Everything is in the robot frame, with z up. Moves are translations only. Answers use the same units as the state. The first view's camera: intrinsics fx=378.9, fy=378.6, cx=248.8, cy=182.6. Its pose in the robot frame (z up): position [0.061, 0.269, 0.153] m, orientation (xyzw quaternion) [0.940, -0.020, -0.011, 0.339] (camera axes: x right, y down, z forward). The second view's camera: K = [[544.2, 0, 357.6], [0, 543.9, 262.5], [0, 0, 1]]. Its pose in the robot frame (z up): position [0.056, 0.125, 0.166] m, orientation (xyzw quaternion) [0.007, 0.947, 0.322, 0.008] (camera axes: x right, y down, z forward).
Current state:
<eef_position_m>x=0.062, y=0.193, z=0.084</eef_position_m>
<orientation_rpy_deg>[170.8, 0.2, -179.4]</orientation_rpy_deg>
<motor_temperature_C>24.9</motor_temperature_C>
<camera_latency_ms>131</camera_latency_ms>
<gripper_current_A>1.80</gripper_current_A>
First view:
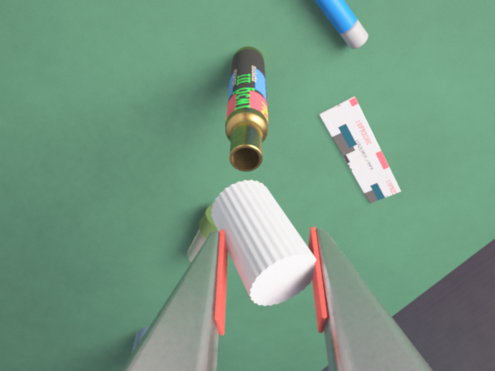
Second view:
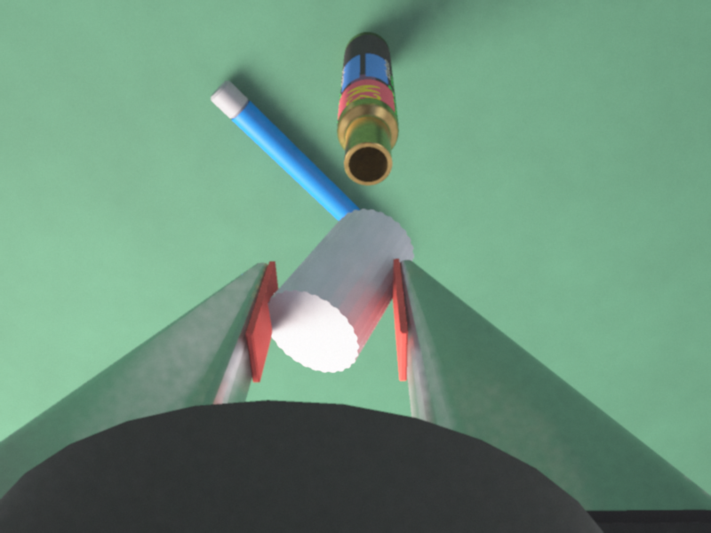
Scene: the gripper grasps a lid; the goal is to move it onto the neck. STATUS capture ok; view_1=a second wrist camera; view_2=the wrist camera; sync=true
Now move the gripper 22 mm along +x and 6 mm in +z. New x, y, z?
x=0.084, y=0.193, z=0.090

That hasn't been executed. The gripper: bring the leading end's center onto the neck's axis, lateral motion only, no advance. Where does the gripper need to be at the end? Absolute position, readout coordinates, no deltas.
x=0.063, y=0.189, z=0.084

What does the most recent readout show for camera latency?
131 ms
